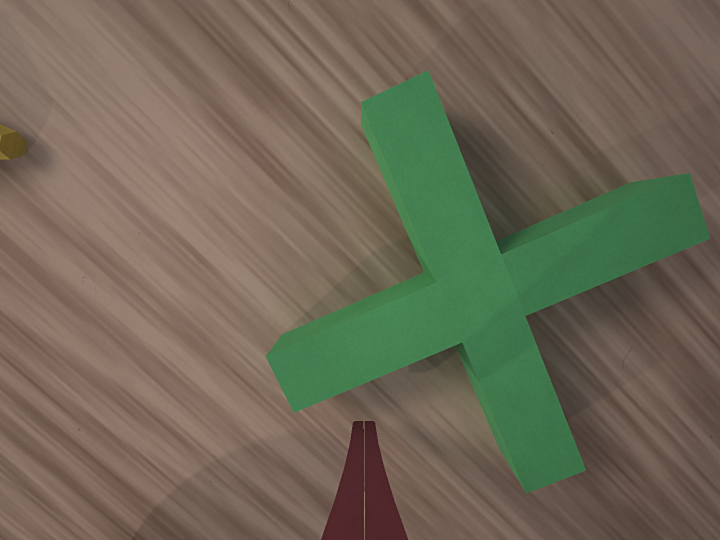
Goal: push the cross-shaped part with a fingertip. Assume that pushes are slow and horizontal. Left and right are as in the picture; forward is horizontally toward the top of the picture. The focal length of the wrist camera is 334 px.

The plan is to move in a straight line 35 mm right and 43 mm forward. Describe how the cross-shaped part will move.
It slides along with almost no turn.

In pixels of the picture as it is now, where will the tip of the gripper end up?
(470, 305)

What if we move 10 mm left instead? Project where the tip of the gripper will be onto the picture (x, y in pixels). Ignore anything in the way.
(336, 425)
